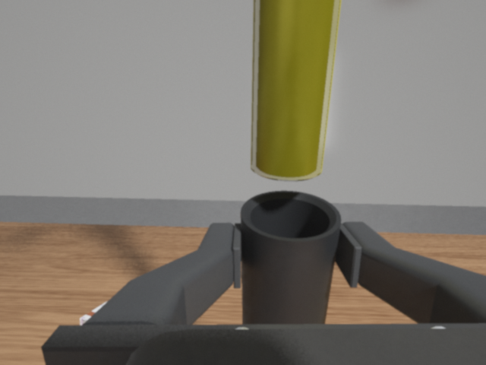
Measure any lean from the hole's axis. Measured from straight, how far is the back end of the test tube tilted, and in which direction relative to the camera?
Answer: 3.4°, away from the camera
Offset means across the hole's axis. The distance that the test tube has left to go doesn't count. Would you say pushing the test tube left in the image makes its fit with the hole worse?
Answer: Yes
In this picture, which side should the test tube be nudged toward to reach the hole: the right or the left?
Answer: It should be nudged toward the right.
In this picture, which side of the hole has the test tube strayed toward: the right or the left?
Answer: It has strayed toward the left.
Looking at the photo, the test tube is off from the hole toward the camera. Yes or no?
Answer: No
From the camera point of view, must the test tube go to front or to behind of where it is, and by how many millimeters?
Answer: To front, 13.5 mm
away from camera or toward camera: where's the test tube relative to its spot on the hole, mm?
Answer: away from camera, 13.5 mm
